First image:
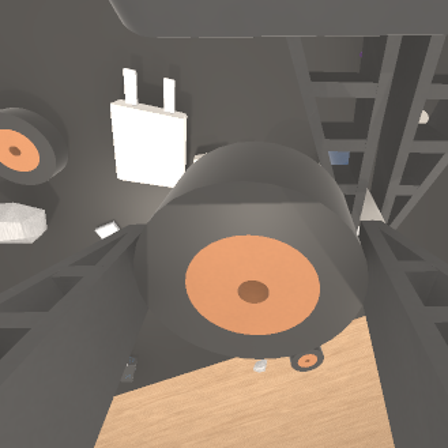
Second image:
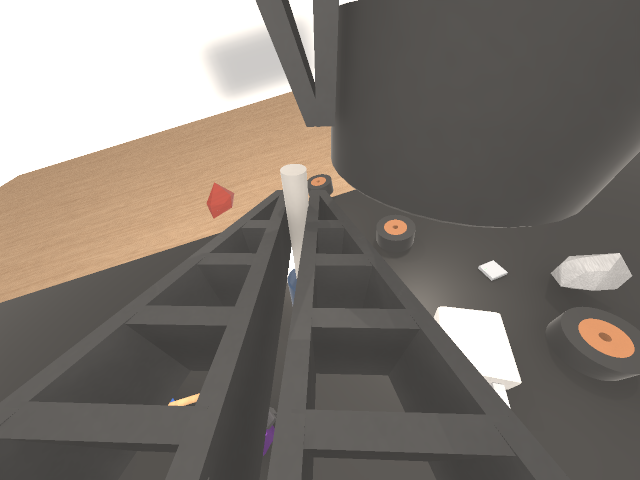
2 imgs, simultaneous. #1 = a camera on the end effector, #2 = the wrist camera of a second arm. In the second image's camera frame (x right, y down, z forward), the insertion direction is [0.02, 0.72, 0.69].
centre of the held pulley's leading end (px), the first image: [261, 234]
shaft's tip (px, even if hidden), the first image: [378, 233]
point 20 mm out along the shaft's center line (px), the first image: [402, 287]
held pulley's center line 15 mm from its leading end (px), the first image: [255, 273]
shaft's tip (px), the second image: [293, 169]
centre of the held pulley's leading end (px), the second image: [439, 160]
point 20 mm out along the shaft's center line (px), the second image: [279, 37]
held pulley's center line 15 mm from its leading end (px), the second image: [476, 60]
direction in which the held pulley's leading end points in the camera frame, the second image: [0.02, 0.72, 0.69]
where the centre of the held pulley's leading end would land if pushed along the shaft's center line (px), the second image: [435, 170]
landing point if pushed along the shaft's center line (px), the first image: [261, 229]
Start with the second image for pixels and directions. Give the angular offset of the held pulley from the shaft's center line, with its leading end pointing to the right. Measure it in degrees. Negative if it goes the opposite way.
0
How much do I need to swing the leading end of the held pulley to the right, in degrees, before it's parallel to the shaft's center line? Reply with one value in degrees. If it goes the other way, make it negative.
0
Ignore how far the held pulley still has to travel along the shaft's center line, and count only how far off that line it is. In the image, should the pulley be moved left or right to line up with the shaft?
Left
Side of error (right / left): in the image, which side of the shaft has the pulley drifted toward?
Right
